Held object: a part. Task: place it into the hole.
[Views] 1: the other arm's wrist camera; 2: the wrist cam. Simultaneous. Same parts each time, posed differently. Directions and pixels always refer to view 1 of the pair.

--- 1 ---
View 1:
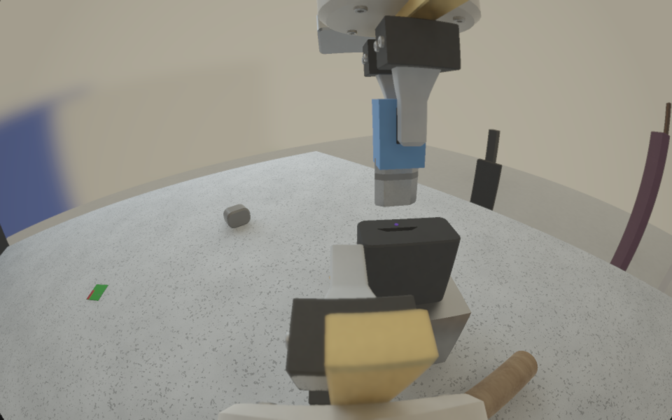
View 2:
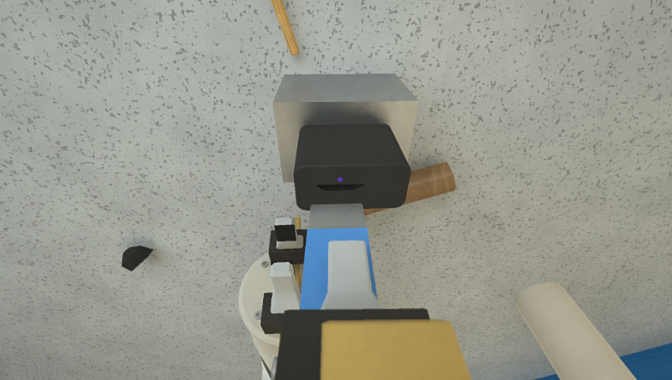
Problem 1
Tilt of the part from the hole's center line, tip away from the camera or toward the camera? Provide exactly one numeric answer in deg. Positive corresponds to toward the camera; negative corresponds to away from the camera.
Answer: -1
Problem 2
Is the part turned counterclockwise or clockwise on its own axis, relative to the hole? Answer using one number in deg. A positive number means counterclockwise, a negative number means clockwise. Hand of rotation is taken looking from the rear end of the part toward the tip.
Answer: 1
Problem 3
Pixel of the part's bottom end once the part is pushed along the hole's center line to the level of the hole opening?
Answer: [394, 229]
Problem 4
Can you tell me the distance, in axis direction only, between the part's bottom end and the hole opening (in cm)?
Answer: 1.38

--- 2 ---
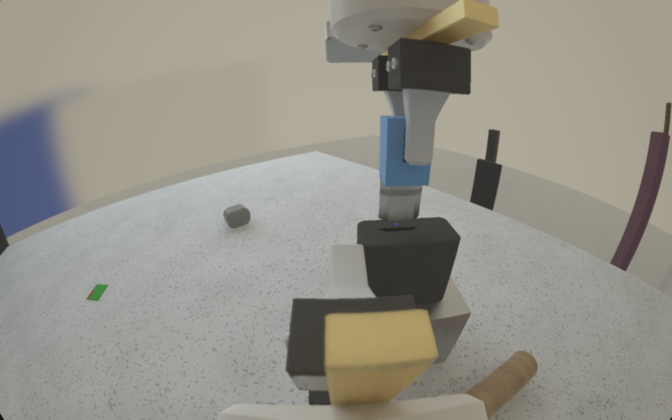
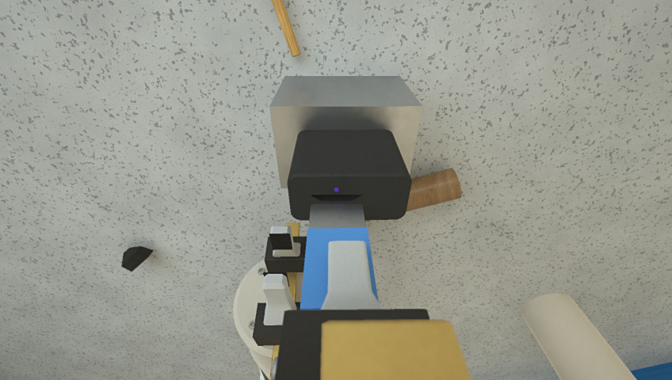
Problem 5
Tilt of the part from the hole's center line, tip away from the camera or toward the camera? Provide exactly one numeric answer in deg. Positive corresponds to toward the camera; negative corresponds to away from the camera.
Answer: 0
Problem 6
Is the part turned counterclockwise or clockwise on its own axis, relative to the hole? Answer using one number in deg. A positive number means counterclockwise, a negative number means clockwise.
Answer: 0
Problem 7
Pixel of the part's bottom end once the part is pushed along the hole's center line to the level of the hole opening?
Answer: [398, 229]
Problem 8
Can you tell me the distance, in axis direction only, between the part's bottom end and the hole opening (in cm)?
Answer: 0.59

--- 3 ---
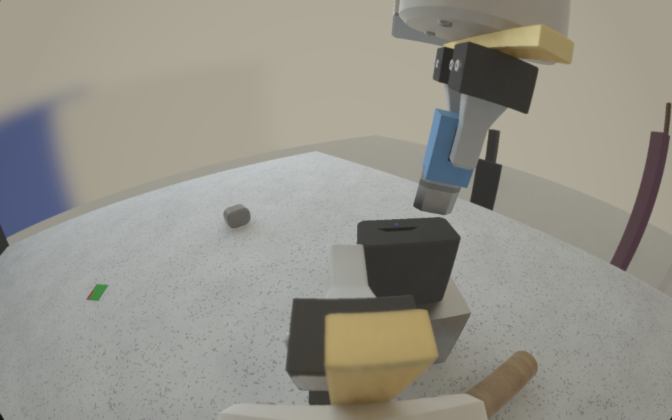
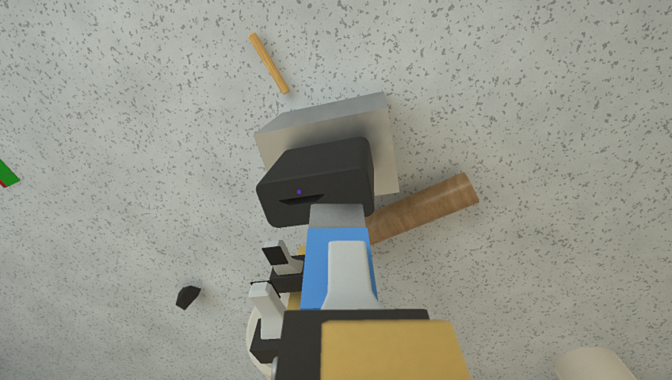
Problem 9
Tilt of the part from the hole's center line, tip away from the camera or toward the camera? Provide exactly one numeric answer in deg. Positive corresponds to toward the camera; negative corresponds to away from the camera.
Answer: -8
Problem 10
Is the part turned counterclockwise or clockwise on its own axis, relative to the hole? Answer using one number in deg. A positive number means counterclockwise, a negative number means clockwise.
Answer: -13
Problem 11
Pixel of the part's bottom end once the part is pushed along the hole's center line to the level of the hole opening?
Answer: [429, 227]
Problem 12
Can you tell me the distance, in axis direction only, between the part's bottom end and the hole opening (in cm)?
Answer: 0.95

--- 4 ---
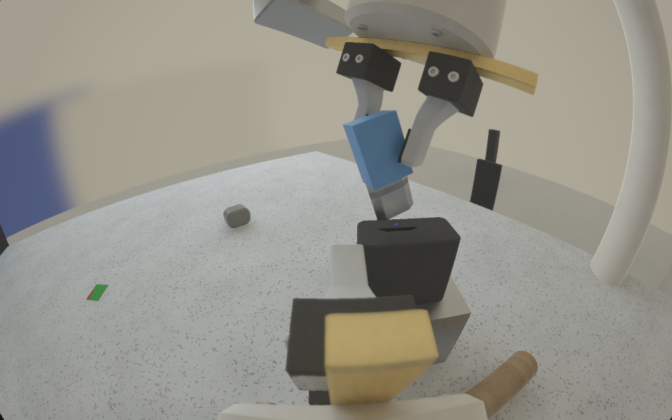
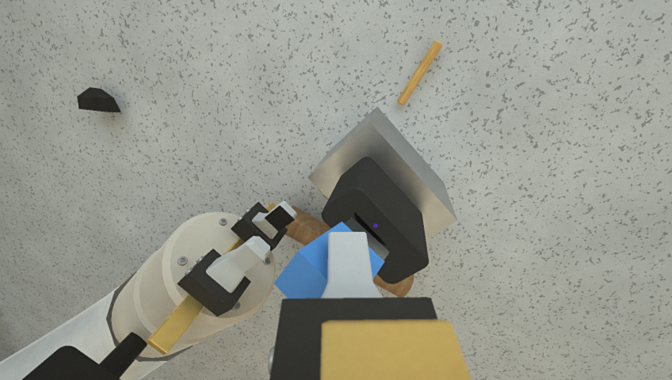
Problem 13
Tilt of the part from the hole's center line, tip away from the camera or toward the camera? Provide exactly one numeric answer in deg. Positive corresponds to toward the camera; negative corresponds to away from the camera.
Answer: -6
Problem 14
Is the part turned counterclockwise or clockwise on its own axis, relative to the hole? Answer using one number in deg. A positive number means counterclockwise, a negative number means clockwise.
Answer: 13
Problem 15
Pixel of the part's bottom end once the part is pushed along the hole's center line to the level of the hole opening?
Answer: [396, 227]
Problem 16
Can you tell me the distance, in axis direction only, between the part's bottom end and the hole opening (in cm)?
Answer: 0.79

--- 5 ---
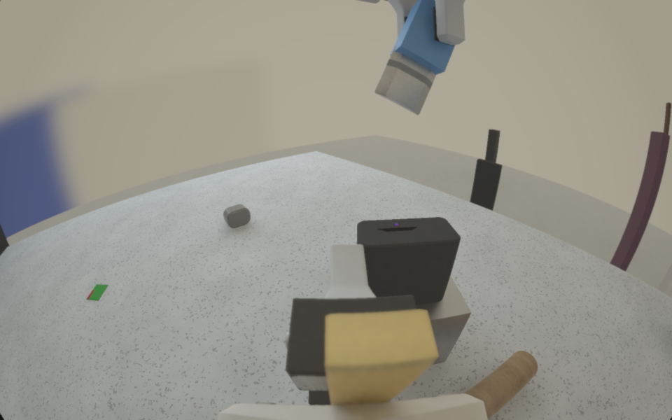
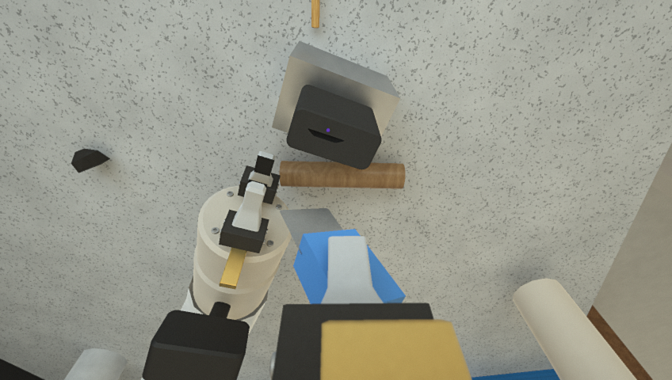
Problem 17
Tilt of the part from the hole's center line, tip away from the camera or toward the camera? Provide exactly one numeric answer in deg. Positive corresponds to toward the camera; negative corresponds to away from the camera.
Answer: 15
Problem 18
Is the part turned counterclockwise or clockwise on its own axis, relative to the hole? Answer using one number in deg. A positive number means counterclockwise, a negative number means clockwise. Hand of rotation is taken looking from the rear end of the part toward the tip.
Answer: 2
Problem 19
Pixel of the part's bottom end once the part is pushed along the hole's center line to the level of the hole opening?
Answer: [390, 235]
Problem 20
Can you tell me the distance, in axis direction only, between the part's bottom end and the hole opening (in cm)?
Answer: 6.14

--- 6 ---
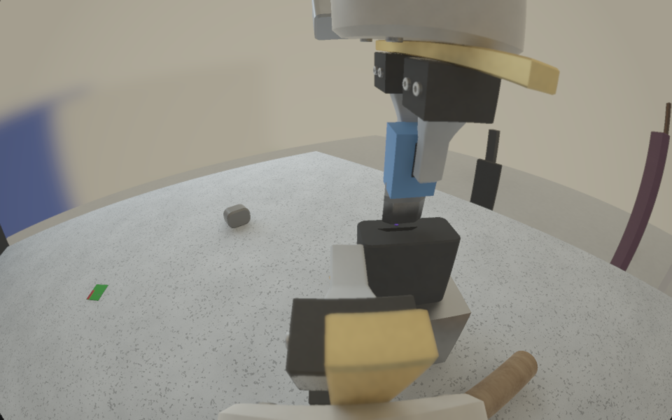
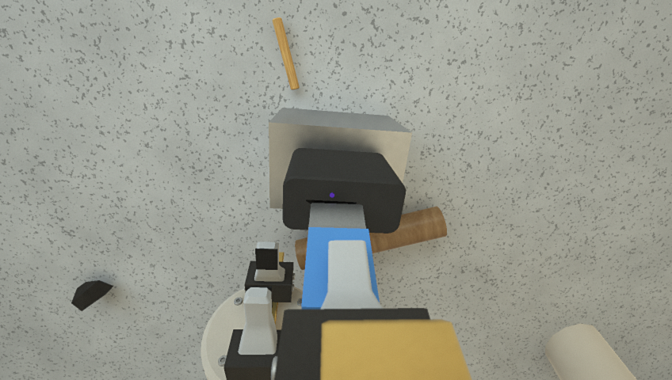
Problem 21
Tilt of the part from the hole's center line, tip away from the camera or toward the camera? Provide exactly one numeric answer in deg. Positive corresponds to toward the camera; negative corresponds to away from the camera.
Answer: -12
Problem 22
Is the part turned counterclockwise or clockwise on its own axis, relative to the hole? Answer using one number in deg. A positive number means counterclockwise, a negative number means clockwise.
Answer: 2
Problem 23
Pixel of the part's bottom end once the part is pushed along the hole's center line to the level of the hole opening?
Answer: [401, 227]
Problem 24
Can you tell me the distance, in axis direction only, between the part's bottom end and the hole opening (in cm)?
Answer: 0.37
